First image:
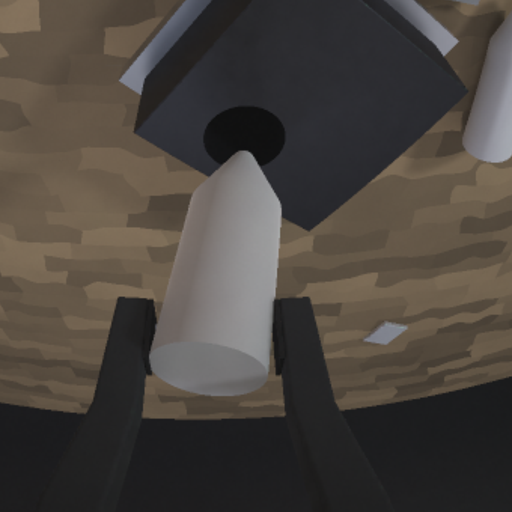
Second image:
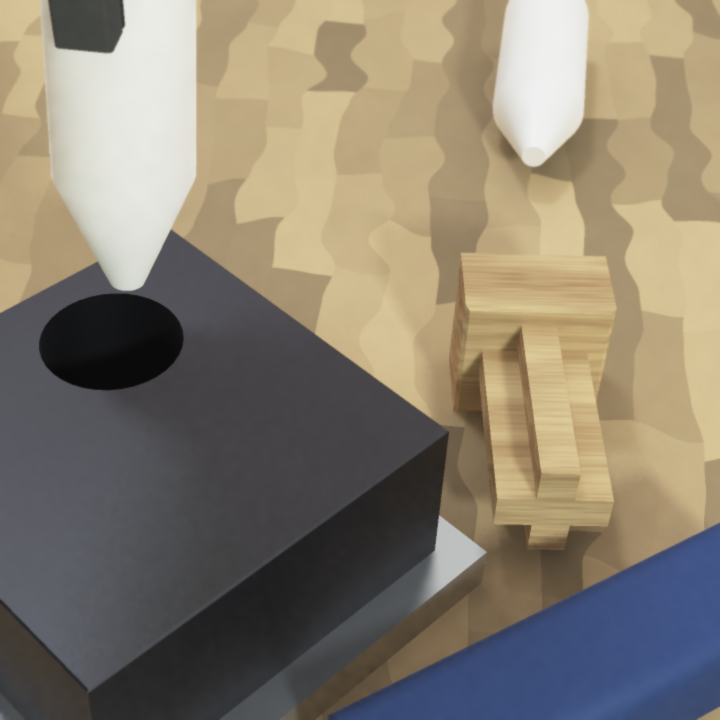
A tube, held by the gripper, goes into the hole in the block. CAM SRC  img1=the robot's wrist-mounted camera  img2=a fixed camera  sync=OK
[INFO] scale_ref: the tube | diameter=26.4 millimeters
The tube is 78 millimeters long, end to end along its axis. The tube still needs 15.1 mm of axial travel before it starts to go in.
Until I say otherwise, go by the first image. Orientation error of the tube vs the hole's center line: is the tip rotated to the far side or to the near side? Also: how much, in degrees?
Far side, 1°

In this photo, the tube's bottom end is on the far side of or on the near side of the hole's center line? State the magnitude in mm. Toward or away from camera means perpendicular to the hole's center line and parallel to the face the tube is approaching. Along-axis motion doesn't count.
Near side, 4.2 mm
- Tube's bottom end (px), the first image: (243,158)
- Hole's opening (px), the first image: (244,139)
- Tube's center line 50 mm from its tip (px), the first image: (223,279)
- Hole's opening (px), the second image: (111,340)
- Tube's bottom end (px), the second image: (127,281)
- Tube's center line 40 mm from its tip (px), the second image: (121,92)
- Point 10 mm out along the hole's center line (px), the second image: (107,302)
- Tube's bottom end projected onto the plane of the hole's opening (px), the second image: (132,338)
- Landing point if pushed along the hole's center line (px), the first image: (241,130)
